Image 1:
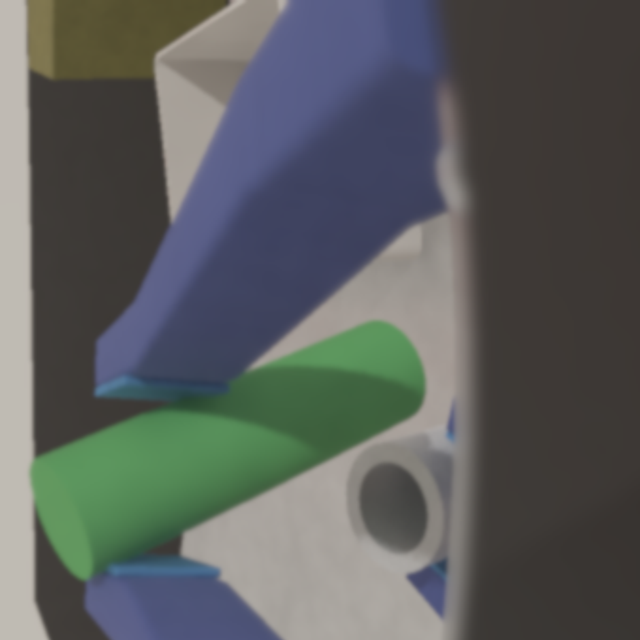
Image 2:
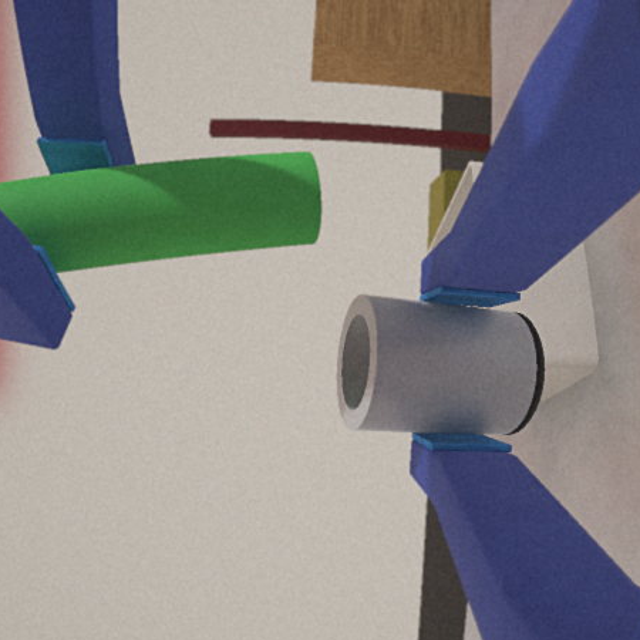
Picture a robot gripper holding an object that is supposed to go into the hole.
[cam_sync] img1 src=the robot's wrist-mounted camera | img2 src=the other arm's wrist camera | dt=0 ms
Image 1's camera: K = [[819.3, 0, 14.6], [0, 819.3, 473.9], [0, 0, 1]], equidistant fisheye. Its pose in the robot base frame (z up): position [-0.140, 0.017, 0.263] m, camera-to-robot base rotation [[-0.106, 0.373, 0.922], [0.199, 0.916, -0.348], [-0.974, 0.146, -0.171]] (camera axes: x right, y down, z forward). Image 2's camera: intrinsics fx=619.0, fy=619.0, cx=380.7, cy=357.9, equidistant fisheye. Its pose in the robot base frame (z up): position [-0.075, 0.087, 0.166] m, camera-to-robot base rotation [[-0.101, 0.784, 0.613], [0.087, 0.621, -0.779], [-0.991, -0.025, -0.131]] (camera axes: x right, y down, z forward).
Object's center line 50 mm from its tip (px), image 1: [180, 465]
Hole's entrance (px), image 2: [354, 362]
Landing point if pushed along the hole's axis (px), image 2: [367, 206]
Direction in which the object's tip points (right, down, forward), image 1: [0.89, -0.37, 0.25]
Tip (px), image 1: [387, 370]
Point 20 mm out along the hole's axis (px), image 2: [264, 355]

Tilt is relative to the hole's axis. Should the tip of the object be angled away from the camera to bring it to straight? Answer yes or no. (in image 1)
yes

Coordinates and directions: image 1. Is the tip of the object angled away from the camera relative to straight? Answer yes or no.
no
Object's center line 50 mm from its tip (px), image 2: [78, 220]
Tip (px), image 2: [309, 197]
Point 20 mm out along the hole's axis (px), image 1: [330, 530]

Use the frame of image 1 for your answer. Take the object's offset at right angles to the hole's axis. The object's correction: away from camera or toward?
Away from the camera.

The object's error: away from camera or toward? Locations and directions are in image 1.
Toward the camera.
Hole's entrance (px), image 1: [392, 508]
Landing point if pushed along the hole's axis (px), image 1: [428, 362]
